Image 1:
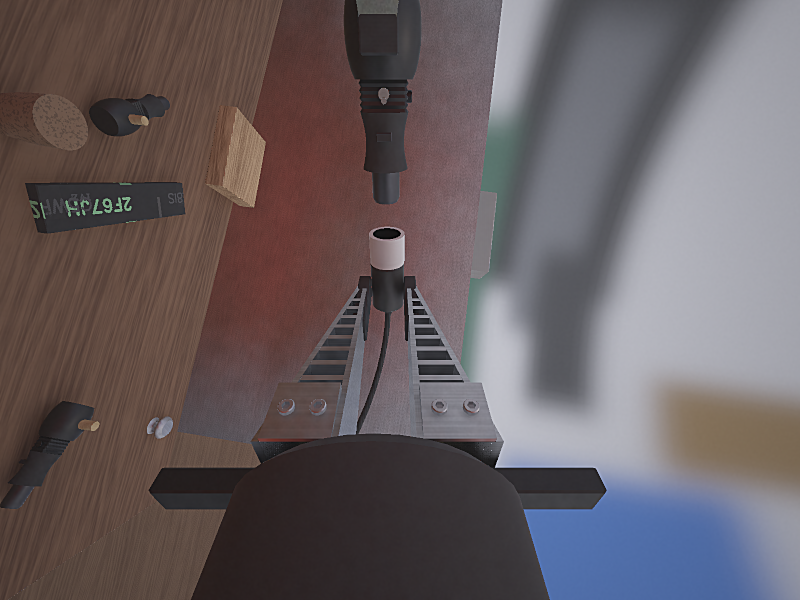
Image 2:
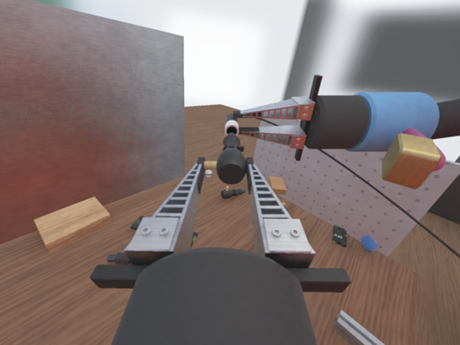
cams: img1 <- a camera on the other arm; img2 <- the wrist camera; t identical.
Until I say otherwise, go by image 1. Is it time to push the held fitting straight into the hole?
Yes. It's lined up and straight, so slide it straight in.
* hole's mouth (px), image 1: [386, 233]
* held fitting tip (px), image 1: [386, 200]
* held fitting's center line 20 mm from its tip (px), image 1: [385, 150]
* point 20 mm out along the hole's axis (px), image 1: [385, 188]
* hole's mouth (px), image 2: [231, 131]
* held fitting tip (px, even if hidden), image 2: [231, 137]
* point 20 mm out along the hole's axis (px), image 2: [231, 139]
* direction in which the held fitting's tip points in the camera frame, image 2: [0.02, -0.57, 0.82]
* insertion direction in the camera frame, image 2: [0.02, -0.57, 0.82]
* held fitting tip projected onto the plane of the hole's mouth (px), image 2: [231, 131]
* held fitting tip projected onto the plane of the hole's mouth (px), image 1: [386, 233]
